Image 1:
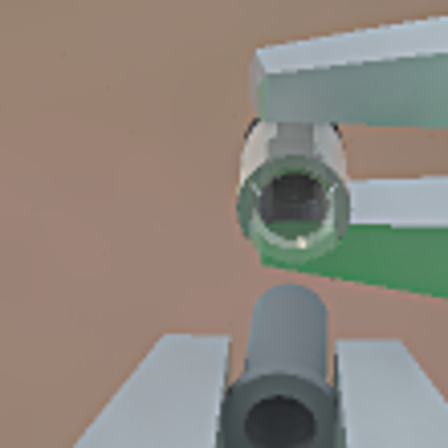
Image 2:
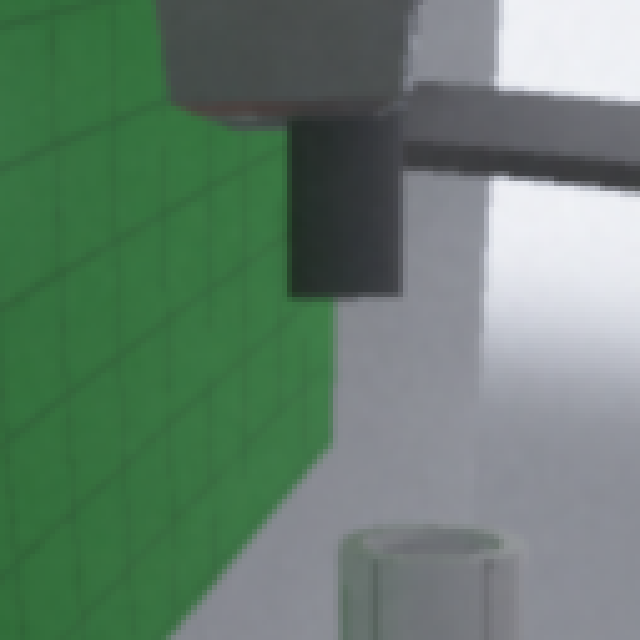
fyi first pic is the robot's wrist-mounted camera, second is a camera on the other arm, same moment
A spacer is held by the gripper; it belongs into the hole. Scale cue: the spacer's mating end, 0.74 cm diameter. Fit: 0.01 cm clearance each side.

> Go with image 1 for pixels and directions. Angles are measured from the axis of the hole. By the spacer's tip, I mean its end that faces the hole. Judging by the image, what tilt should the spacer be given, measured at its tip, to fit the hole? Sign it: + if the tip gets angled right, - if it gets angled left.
-2°
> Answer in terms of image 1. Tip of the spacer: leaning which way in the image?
Right
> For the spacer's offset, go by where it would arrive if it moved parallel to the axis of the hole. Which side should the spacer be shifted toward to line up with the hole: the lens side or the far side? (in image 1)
the lens side
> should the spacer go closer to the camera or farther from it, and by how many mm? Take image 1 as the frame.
closer to the camera, 5.6 mm
